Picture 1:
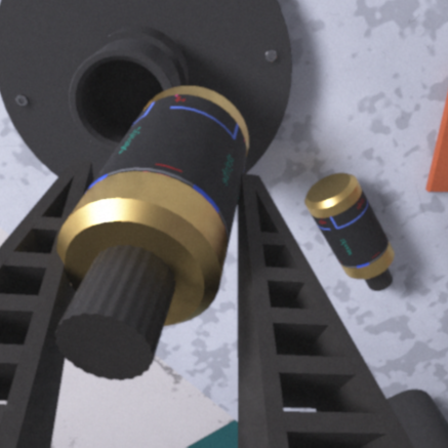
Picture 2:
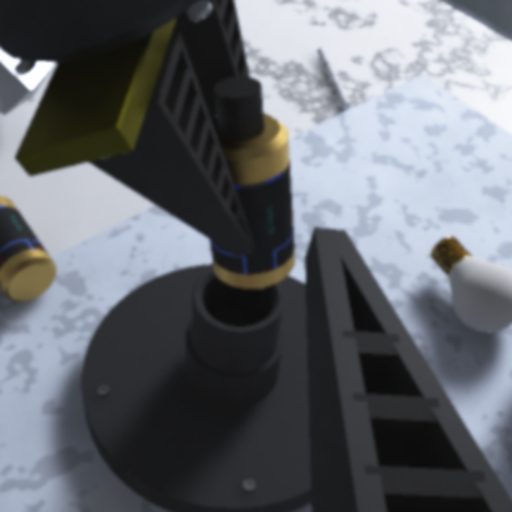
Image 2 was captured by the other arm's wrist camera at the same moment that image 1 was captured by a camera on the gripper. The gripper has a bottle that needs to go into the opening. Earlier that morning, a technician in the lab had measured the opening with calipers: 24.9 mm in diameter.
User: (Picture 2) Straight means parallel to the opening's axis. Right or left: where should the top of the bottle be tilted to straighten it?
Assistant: right
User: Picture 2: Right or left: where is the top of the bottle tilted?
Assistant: left
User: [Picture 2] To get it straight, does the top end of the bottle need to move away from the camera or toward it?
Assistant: Toward
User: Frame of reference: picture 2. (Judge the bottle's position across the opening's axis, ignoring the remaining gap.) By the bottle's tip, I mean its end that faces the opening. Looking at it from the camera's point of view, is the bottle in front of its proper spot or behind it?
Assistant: front
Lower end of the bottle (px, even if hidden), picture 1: (194, 135)
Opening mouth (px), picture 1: (123, 104)
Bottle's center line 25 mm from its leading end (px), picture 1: (167, 199)
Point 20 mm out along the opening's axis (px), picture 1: (110, 123)
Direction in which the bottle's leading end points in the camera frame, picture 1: [0.14, -0.55, 0.82]
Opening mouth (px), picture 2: (238, 295)
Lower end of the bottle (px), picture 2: (254, 267)
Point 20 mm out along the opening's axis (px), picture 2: (242, 256)
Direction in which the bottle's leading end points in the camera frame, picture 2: [0.09, 0.78, 0.62]
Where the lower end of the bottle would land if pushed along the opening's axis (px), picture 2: (245, 347)
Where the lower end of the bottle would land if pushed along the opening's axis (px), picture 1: (197, 94)
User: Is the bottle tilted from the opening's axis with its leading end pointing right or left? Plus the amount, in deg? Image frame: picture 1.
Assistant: 10.0 degrees right
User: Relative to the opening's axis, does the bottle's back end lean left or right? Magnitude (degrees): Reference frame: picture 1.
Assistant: 10.0 degrees left
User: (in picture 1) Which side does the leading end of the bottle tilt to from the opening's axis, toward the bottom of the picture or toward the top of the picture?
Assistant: Up
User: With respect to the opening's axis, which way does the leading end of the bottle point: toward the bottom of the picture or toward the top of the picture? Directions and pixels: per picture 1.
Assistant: Up
